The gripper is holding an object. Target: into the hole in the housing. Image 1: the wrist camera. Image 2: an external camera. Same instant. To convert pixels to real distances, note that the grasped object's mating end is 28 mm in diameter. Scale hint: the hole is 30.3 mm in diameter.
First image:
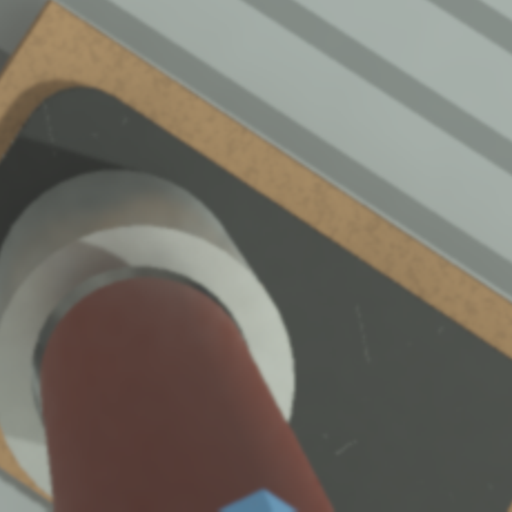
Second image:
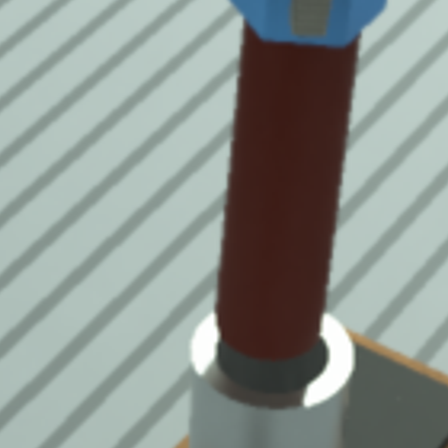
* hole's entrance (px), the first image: [141, 377]
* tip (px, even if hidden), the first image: [145, 379]
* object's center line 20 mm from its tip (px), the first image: [159, 424]
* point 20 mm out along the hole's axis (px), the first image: [152, 414]
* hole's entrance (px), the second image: [272, 352]
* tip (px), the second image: [267, 328]
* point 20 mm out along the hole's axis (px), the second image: [276, 293]
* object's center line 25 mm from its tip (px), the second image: [276, 253]
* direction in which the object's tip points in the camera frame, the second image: [-0.08, 0.83, 0.55]
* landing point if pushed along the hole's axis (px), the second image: [266, 352]
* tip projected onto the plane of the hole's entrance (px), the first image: [141, 365]
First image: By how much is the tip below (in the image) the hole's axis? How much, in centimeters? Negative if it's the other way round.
-0.16
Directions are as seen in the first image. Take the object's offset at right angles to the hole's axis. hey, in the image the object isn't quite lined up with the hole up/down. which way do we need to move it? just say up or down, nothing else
down
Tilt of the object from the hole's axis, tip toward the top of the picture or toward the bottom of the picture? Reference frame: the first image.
up
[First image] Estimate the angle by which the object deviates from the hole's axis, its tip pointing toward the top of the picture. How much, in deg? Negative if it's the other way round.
2
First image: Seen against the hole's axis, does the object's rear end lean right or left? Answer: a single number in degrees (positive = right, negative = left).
1
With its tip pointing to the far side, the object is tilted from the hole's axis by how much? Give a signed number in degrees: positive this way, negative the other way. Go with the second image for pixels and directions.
-1
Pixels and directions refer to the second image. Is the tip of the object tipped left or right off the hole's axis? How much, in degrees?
left, 2°
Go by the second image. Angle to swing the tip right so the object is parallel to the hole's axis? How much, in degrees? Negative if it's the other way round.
2
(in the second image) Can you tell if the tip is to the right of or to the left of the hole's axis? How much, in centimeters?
left, 0.16 cm
